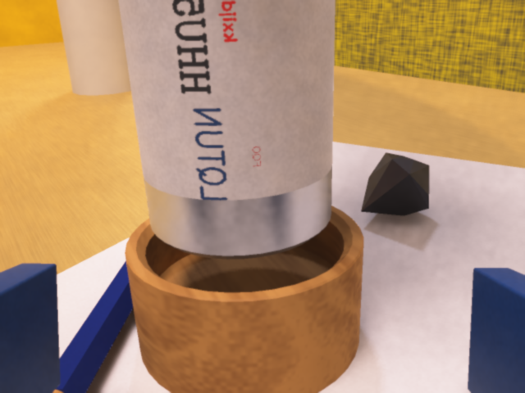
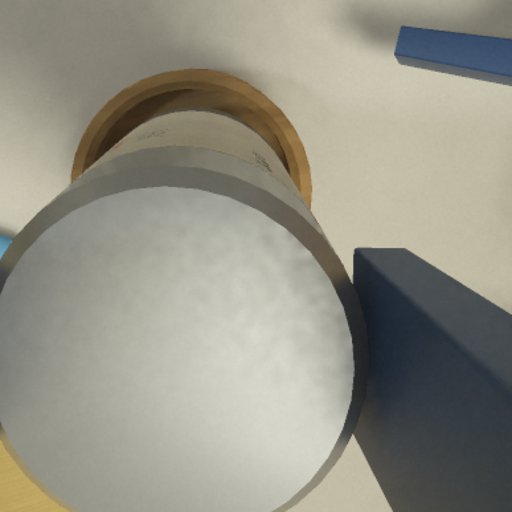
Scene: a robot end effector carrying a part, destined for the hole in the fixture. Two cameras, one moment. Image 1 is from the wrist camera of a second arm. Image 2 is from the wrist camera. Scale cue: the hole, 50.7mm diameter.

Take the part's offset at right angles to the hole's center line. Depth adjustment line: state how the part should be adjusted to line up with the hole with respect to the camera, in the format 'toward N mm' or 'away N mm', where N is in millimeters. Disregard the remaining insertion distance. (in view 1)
away 1.6 mm
